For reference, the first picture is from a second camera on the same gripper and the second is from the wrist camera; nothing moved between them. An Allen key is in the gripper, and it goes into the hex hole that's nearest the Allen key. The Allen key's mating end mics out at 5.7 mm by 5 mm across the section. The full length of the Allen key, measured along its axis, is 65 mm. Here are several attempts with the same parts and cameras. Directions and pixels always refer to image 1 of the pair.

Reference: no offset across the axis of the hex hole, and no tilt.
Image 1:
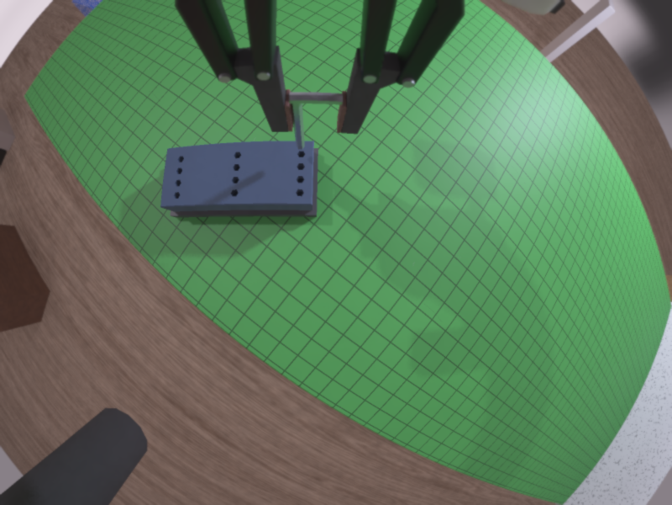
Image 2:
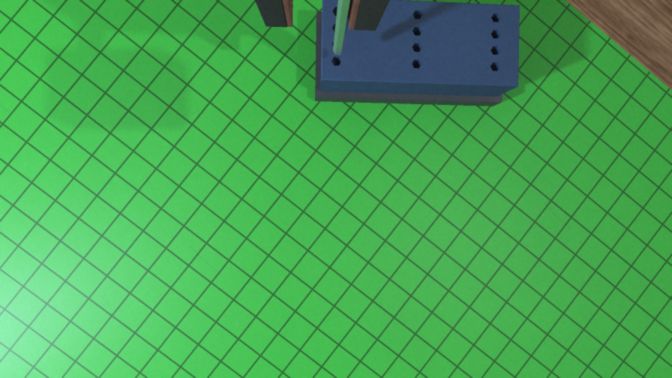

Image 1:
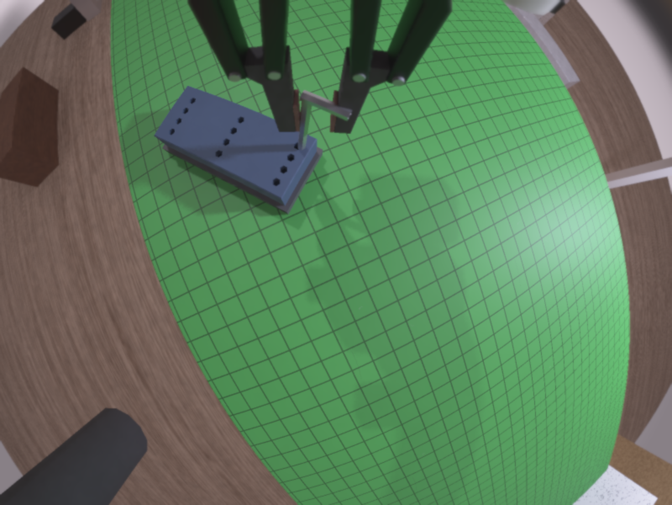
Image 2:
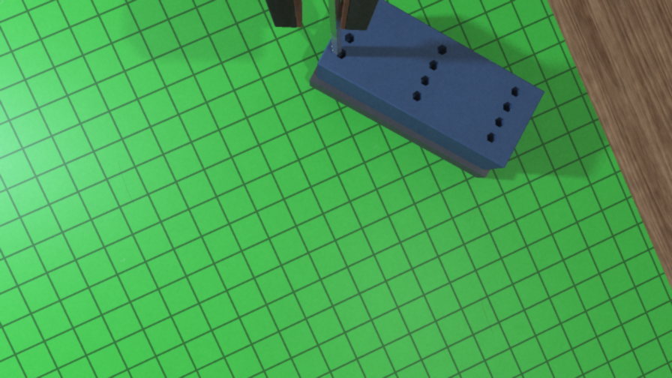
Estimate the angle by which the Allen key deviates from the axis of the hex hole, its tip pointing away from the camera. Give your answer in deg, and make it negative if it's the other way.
0
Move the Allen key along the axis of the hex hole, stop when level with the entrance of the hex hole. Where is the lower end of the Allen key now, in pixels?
(301, 147)
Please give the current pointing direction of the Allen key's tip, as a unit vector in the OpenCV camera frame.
[-0.12, 0.00, 0.99]

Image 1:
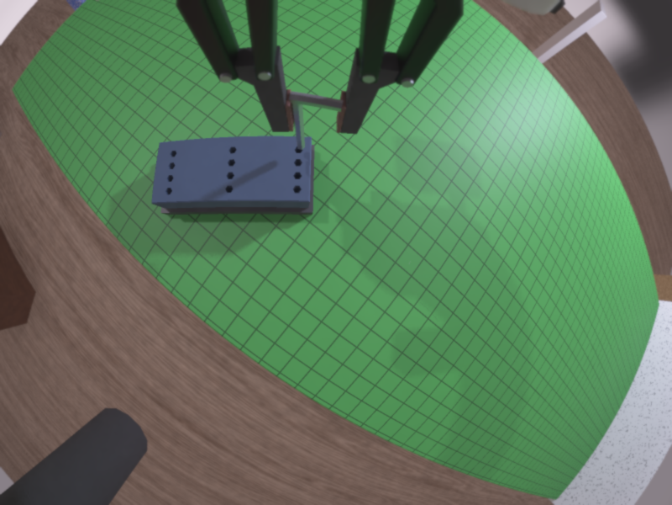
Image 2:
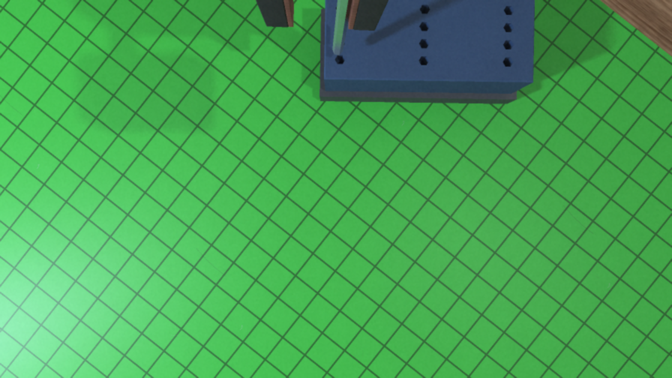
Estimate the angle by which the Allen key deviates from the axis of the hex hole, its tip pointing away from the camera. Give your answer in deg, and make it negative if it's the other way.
0
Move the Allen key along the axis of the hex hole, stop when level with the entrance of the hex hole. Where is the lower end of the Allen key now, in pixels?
(300, 151)
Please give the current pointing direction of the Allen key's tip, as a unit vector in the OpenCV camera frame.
[-0.05, 0.00, 1.00]
